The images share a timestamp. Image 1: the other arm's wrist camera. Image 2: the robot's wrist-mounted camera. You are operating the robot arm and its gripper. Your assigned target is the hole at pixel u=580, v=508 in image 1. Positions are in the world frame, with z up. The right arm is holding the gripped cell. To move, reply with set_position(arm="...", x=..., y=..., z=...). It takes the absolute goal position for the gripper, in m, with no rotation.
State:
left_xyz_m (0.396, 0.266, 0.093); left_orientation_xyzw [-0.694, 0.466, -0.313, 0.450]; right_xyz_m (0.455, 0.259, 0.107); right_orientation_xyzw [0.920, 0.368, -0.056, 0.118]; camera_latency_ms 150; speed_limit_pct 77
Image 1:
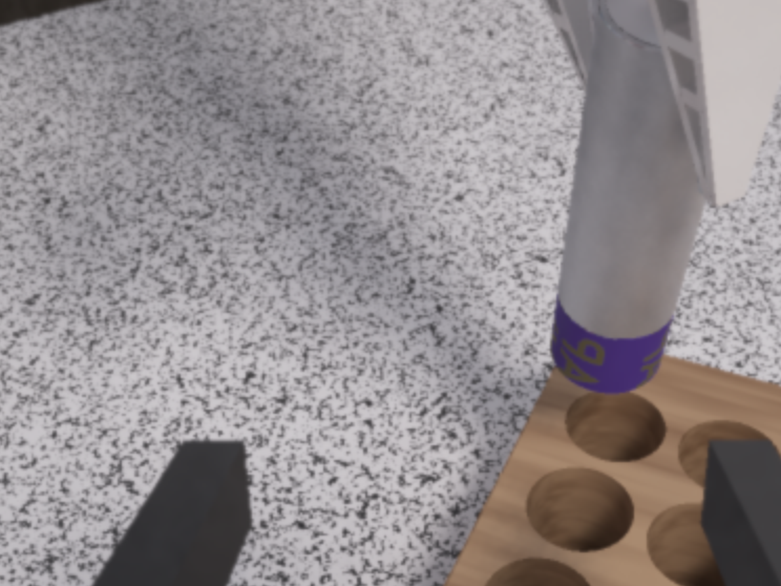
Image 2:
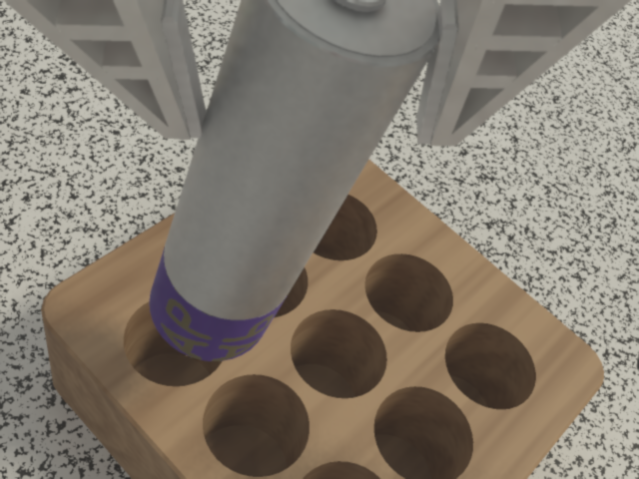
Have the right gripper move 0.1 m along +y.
set_position(arm="right", x=0.455, y=0.359, z=0.107)
